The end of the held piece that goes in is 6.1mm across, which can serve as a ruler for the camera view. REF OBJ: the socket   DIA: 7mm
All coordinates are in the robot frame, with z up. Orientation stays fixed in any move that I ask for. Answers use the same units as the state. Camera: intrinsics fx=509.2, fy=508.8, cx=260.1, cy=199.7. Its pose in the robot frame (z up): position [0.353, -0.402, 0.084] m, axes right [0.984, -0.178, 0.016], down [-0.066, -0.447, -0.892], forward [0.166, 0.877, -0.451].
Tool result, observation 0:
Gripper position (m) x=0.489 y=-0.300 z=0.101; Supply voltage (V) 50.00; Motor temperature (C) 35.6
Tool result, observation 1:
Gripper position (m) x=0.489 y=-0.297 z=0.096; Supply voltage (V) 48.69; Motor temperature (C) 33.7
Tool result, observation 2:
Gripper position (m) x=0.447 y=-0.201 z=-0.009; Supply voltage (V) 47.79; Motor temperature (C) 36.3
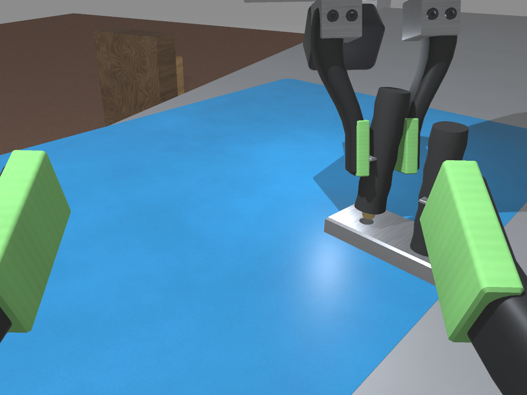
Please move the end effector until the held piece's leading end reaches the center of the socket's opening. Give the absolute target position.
x=0.447 y=-0.200 z=-0.012
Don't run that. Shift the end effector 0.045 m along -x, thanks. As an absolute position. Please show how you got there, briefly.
Now at x=0.447 y=-0.201 z=-0.009
Move by x=-0.045 y=0.000 z=0.000
x: 0.447 - 0.045 = 0.402
y: -0.201 + 0.000 = -0.201
z: -0.009 + 0.000 = -0.009
Answer: x=0.402 y=-0.201 z=-0.009
